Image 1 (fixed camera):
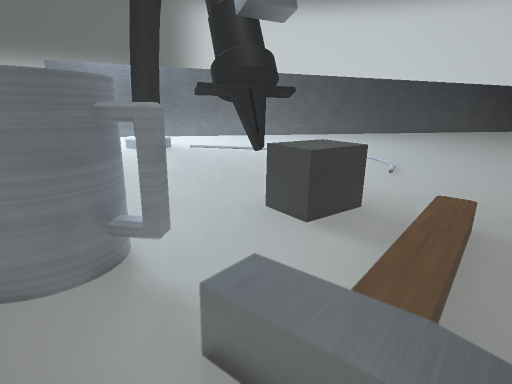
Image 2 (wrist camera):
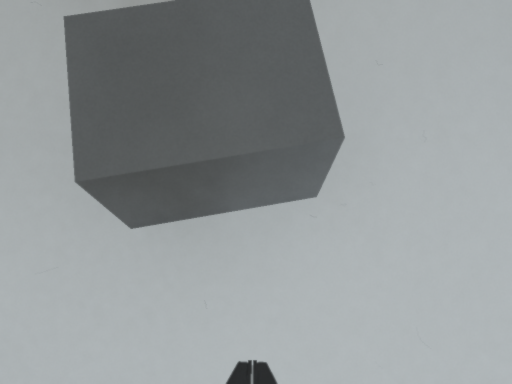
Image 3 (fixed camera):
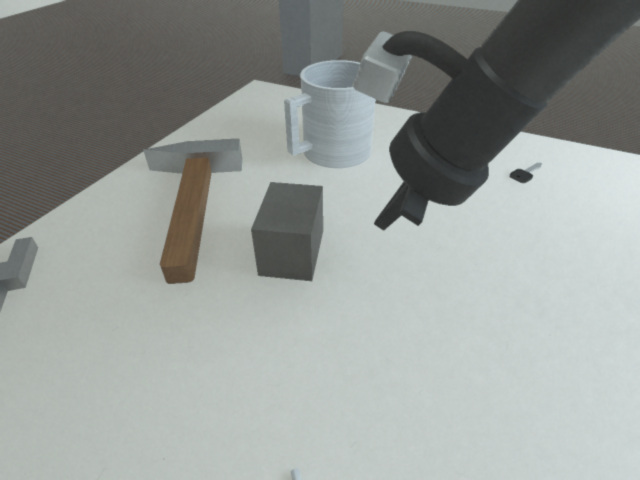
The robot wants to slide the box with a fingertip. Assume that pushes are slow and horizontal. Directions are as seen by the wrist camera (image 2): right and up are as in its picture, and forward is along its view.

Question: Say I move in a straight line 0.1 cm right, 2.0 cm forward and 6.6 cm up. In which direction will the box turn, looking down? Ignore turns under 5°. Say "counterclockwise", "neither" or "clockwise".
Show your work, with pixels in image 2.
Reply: The push goes from [252, 379] to [255, 123].
In image 2, it goes mostly up.
The center of mass is at [208, 119]. Projected to the push's height, it's at [203, 99].
The push's line passes right of the center of mass.
Pushing up, right of the center of mass, turns it counterclockwise.
Answer: counterclockwise

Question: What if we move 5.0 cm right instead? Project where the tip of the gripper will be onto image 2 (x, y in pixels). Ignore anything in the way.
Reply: [452, 379]

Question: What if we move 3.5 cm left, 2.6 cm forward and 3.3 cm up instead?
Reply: [138, 237]

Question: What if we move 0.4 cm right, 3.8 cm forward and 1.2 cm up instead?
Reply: [266, 296]

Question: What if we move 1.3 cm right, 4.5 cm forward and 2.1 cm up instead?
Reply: [290, 265]

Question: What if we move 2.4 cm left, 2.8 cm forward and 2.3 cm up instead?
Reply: [173, 266]
